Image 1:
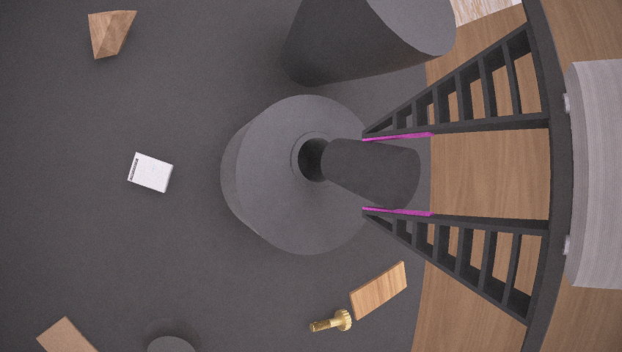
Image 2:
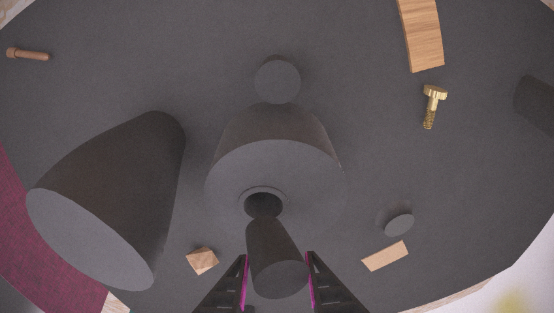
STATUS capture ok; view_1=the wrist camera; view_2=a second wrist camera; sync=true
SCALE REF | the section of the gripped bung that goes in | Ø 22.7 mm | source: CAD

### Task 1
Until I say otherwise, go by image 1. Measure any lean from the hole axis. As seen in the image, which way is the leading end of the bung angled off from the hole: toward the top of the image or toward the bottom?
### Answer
top
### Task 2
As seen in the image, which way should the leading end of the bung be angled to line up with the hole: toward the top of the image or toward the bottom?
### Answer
bottom
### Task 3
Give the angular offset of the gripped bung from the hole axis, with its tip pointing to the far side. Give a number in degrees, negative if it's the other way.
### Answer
-11.4
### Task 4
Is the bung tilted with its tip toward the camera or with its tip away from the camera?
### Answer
It's tilted 11.4° with its tip toward the camera.
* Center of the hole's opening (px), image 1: (318, 160)
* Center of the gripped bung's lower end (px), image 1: (337, 160)
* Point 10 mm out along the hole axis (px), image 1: (328, 159)
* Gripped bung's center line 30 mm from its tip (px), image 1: (392, 176)
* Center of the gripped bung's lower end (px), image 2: (264, 231)
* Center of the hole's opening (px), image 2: (263, 206)
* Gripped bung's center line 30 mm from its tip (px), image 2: (279, 271)
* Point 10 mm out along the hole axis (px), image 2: (262, 219)
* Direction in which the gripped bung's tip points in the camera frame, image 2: [-0.24, -0.30, 0.92]
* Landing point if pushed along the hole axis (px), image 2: (264, 207)
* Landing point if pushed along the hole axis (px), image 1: (317, 161)
